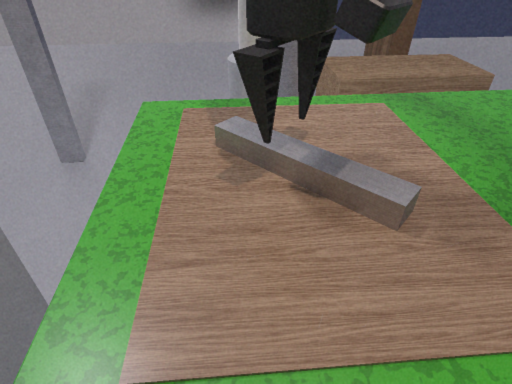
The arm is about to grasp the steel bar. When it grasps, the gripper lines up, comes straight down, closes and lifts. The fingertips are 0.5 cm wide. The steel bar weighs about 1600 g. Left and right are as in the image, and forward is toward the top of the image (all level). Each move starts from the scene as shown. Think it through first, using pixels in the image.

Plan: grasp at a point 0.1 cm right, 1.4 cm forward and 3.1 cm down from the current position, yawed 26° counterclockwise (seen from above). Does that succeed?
Open fingertips: [281, 165] and [286, 137]
Their height above the table: 1.1 cm
Way in: a finger hits the steel bar at [280, 153].
Answer: No.

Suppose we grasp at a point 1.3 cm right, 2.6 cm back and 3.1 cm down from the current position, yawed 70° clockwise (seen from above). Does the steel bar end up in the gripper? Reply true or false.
Open fingertips: [268, 165] and [330, 175]
Their height above the table: 1.1 cm
Way in: a finger hits the steel bar at [337, 160].
Answer: false
